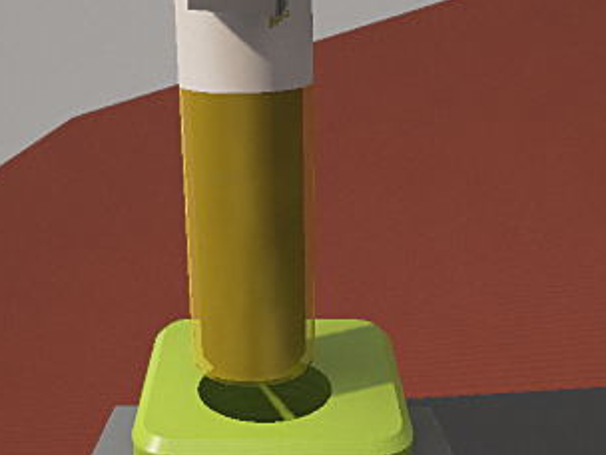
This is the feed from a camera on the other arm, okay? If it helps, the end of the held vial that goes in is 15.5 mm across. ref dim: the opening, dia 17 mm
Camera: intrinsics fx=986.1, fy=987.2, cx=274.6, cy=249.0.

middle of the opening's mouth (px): (264, 387)
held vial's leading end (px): (254, 362)
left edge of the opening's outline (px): (197, 388)
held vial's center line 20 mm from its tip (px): (249, 210)
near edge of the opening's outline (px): (265, 422)
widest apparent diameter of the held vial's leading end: 109 px
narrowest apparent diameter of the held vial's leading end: 45 px
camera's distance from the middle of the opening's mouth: 12.6 cm
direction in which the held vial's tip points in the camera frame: [0.02, 0.95, 0.30]
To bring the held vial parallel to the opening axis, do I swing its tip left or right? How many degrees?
1 deg left
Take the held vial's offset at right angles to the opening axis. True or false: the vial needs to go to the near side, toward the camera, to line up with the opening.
True
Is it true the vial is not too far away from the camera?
No
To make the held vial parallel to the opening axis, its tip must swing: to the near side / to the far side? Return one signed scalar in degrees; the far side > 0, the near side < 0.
3
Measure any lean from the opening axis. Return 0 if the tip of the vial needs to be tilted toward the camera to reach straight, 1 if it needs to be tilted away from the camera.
1
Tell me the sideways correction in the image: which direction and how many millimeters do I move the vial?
Right, 1.3 mm
